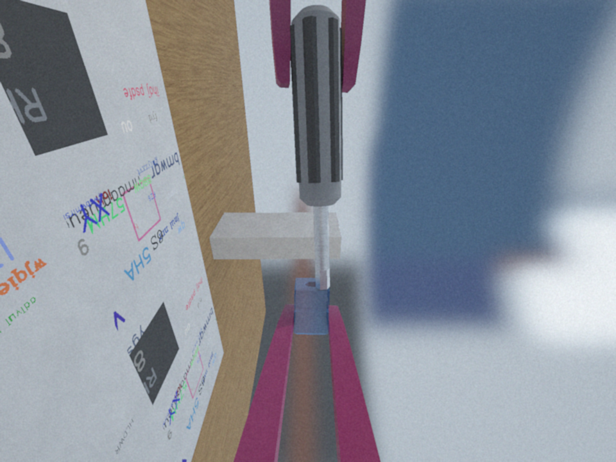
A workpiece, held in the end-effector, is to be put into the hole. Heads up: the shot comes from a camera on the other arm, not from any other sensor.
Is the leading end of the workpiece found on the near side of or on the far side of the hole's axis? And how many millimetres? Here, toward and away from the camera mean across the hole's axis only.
near side, 4.6 mm

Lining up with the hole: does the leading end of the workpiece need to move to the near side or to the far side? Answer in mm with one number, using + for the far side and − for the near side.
4.6

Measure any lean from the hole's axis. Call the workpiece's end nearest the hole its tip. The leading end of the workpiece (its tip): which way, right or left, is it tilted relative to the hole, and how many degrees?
Right, 3°

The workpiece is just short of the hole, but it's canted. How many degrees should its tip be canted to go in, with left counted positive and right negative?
+3°

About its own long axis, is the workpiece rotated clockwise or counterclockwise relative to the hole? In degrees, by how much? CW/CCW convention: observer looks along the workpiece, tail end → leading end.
Can't tell exactly from this view: somewhere between 20° clockwise and 13° counterclockwise. A closer look or another angle would help.

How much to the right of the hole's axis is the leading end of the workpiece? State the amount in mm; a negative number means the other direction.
5.3

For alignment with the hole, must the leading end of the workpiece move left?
yes

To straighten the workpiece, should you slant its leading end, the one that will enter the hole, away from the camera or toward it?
toward

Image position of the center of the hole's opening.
[311, 283]

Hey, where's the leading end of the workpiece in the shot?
[322, 287]

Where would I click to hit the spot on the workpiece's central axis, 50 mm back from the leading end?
[319, 181]

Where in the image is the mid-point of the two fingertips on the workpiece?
[315, 88]

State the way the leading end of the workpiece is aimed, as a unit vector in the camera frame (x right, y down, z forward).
[0.04, 0.97, 0.25]

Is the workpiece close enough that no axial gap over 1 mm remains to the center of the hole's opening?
yes

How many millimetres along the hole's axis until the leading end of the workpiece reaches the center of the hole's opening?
0.3 mm

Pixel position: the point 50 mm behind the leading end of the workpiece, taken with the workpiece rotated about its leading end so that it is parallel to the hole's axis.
[326, 180]

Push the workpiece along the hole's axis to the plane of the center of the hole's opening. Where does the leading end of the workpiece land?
[322, 288]
